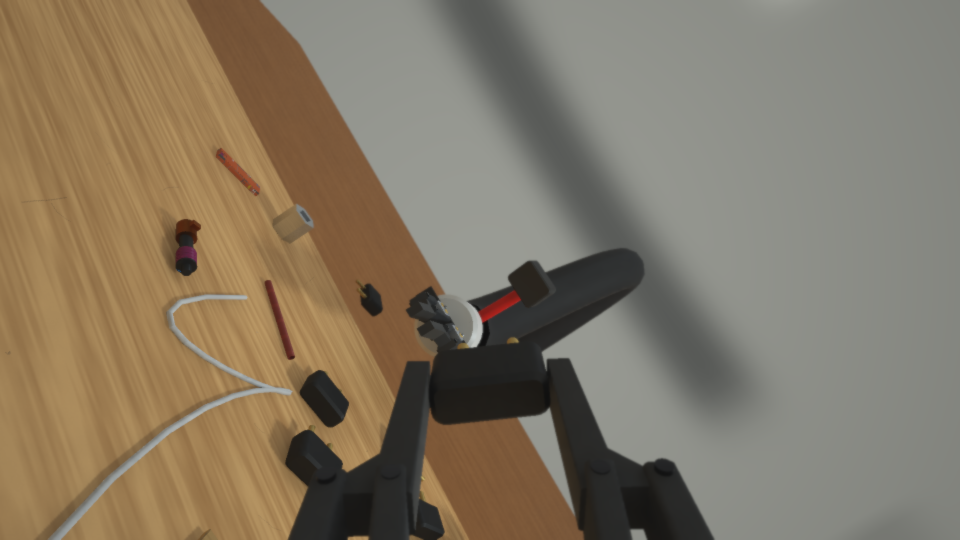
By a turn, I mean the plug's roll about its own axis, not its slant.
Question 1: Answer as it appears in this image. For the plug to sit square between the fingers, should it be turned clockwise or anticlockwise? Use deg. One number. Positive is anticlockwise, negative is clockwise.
-6
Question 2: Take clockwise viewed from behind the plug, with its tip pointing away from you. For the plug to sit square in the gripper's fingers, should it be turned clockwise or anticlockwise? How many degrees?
Clockwise, 6°
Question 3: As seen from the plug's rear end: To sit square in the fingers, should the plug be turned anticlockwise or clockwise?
Clockwise
